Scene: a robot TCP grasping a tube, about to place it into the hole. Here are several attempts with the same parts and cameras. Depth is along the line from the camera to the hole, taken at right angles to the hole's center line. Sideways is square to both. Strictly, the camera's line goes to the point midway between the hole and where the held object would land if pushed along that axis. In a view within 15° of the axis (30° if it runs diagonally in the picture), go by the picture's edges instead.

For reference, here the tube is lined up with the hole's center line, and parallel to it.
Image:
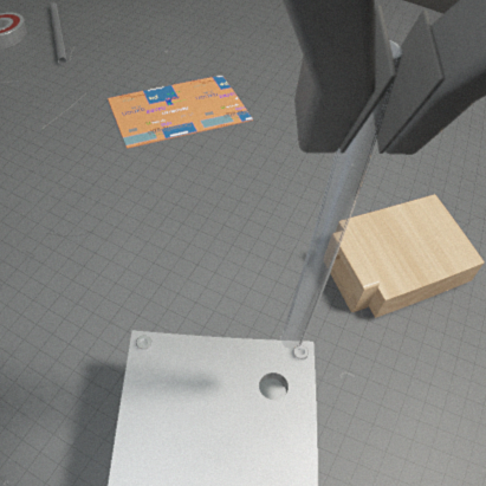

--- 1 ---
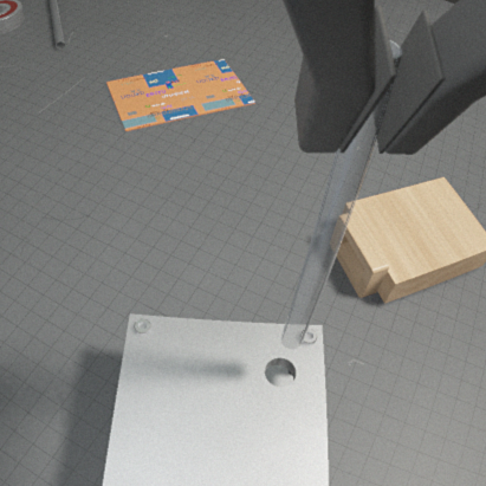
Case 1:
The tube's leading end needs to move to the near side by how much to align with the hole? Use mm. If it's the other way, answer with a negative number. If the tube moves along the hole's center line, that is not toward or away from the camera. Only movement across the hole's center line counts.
0.1
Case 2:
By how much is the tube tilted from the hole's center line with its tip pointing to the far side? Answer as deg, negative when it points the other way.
0
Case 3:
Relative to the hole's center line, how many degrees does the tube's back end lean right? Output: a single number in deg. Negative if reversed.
0
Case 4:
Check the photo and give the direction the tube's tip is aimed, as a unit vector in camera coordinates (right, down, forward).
[0.00, 0.69, 0.73]

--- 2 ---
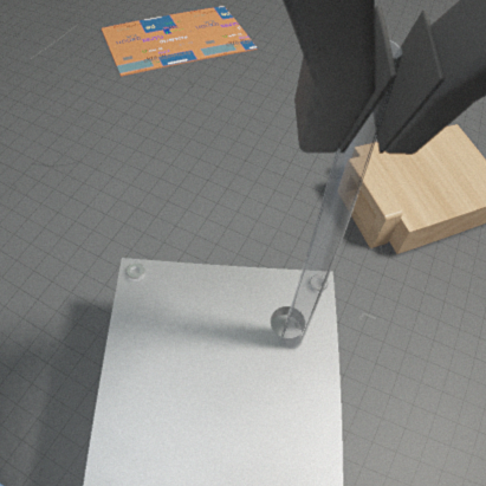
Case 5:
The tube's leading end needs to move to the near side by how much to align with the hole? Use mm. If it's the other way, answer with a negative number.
-5.3
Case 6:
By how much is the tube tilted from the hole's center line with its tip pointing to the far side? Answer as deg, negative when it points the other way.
-3
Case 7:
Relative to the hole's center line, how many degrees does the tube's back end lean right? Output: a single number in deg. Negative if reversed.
-2
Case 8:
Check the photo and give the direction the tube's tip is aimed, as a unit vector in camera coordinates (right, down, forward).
[0.00, 0.69, 0.73]

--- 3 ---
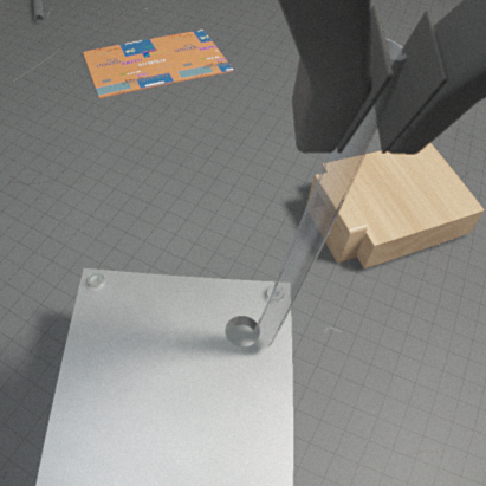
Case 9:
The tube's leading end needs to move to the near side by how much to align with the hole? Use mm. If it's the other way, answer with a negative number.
-3.8
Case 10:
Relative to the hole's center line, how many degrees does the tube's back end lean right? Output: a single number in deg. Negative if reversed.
6
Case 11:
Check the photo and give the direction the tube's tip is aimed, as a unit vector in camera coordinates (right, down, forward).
[-0.10, 0.68, 0.73]

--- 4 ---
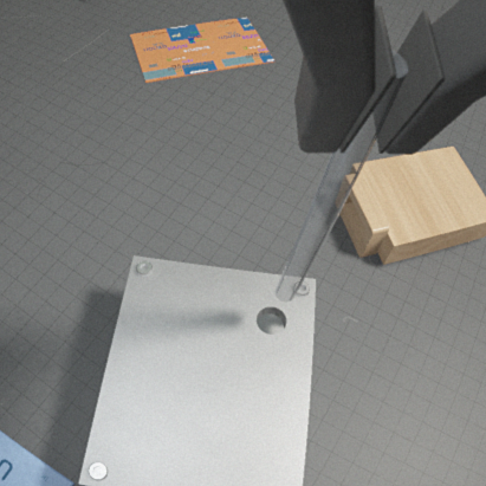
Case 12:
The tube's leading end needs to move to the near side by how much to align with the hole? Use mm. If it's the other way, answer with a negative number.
-0.6
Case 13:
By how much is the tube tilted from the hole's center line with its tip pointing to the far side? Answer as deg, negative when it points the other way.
6
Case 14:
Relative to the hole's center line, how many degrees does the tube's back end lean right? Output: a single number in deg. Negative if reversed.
3
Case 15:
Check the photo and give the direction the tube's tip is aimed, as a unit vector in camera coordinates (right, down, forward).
[0.00, 0.53, 0.85]

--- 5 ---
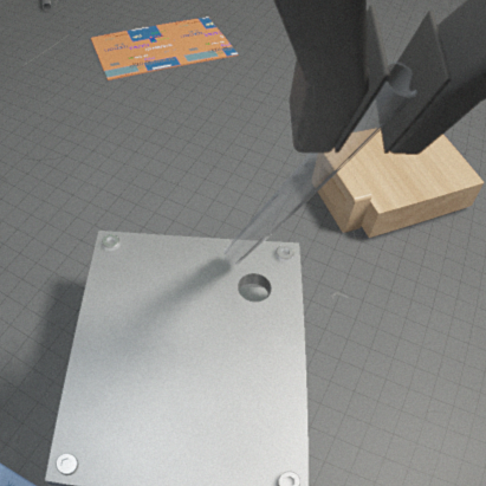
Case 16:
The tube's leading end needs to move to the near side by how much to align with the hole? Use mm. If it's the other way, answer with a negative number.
7.0
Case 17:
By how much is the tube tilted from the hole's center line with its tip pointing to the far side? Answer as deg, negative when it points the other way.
18
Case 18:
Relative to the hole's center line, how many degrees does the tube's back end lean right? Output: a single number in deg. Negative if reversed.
14
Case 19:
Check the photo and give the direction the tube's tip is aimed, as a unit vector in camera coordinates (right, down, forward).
[-0.18, 0.38, 0.90]

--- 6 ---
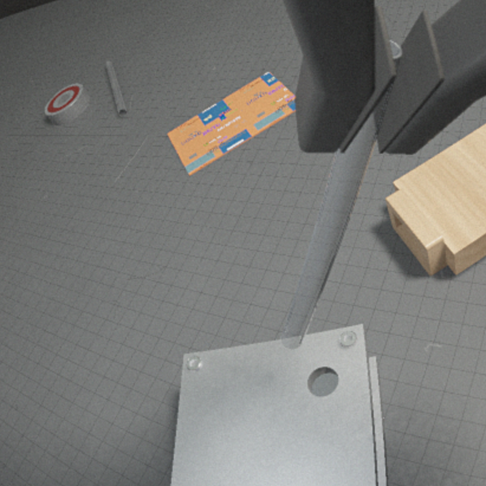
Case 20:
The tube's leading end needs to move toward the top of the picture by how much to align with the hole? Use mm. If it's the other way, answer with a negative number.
-4.6
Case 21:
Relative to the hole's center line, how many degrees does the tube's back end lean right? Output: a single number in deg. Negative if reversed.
26
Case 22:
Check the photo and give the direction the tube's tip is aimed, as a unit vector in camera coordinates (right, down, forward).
[0.00, 0.69, 0.73]

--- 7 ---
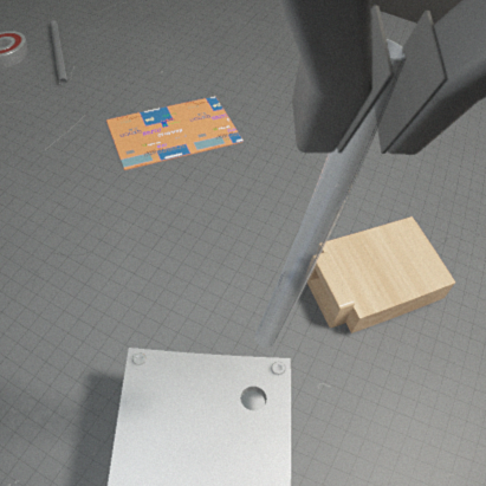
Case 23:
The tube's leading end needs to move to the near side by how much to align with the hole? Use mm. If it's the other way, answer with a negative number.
-5.1
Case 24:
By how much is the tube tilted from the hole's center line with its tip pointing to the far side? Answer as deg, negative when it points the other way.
-2
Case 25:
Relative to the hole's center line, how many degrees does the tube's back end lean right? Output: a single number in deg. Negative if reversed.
5
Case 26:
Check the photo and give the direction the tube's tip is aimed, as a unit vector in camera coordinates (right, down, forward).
[-0.09, 0.68, 0.73]
